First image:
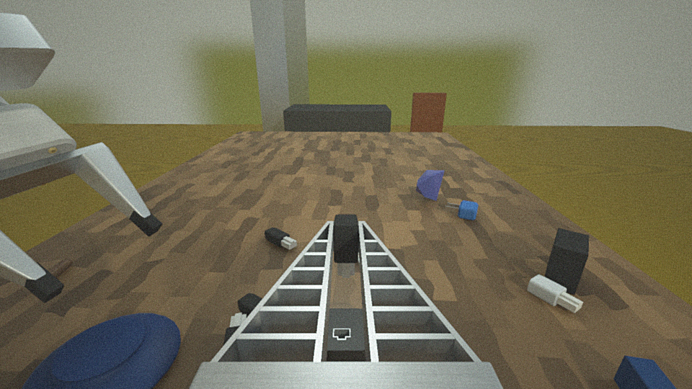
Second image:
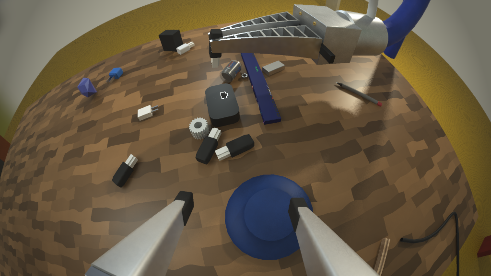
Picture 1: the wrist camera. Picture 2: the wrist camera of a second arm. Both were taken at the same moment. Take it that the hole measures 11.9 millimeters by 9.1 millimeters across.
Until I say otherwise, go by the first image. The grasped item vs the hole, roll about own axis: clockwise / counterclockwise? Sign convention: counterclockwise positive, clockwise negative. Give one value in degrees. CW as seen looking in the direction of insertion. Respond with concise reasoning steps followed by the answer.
Across its tip, its midline runs from (337, 272) to (354, 272)
Matched to the hole, that would run from (337, 272) to (354, 272)
So it's rolled about 0°
=> 0
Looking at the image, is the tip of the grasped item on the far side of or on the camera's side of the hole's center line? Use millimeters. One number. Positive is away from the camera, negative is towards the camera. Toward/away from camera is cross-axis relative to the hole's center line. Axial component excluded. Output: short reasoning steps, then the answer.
The first image: tip at (346, 272), hole at (341, 332)
The second image: tip at (214, 65), hole at (223, 95)
Let g be the gap along the axis, d the offset away from the first image's camera, and s the offset to the right in the first image
s ≈ 3.3 mm
In the first image it looks 38.5 mm out along the axis: 0.69 g + 0.73 d - 0.01 s = 38.5
In the second image it looks -5.0 mm across the axis (right is positive): -1.0 d - 0.07 s = -5.0
Solving: g = 50.8 mm, d = 4.8 mm
=> 4.8
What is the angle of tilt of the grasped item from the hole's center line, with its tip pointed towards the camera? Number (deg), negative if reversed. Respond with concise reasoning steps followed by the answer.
Tip at (346, 272)
30 mm back along its center line: (346, 239)
If it were straight, that would be at (346, 234)
The difference has a component of 4.4 px towards the camera
At about 0.78 px/mm, that's 4.4 / 0.78 = 5.6 mm
Its tail end leans asin(5.6 / 30) = 11° that way, so its tip points away from the camera
=> -11
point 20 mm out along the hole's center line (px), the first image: (341, 311)
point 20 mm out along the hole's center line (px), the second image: (221, 84)
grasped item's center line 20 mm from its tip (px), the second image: (215, 51)
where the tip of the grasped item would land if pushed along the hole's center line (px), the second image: (219, 94)
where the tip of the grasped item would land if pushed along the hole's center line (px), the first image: (346, 327)
